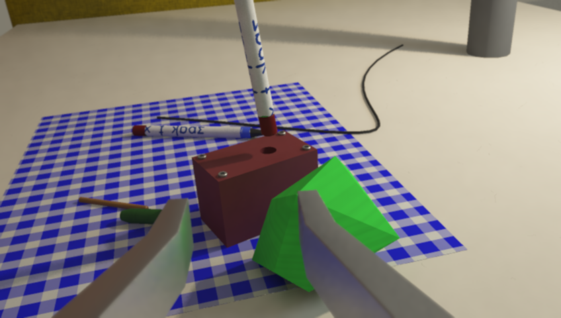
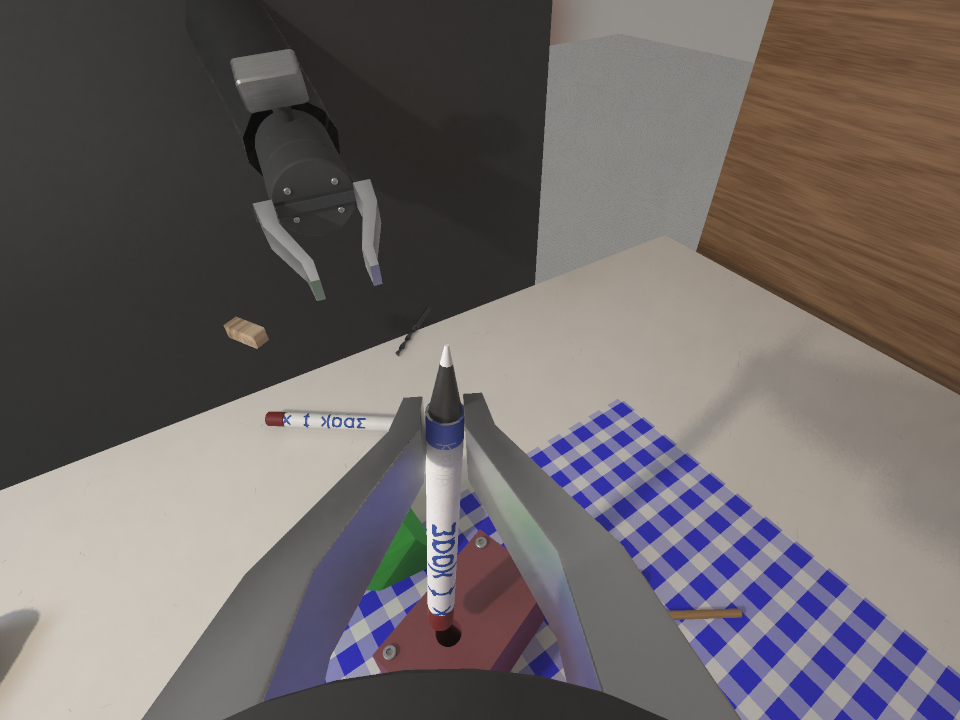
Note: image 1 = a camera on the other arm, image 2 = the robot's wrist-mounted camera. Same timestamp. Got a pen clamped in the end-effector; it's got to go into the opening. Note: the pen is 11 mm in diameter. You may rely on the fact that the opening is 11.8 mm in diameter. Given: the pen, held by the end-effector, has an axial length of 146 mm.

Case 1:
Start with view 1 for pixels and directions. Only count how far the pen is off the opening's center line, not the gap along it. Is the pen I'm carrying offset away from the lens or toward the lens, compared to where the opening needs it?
It's offset toward the lens.

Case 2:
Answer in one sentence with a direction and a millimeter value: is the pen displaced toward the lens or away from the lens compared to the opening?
It is displaced 2 mm toward the lens.

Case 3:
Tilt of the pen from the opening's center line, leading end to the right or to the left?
Right

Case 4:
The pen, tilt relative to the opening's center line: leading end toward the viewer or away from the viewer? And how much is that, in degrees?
Away, 2.4 degrees
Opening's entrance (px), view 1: (268, 150)
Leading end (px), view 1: (269, 133)
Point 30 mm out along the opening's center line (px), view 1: (264, 109)
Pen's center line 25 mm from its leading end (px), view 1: (262, 99)
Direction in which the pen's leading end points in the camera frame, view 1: [0.16, 0.86, 0.48]
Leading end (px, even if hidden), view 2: (440, 618)
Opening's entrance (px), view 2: (448, 632)
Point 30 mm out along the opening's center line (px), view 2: (443, 605)
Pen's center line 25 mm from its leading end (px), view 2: (441, 589)
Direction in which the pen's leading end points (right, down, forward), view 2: [-0.06, 0.78, 0.62]
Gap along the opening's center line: 13 mm
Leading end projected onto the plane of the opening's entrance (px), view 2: (443, 629)
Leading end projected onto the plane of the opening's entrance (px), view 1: (271, 151)

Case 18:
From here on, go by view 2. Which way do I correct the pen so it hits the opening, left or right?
right

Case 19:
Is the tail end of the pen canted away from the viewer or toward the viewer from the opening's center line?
Away

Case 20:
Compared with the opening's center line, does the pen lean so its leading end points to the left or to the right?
Left

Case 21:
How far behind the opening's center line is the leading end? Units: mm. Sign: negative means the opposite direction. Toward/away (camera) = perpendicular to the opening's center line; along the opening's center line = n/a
2
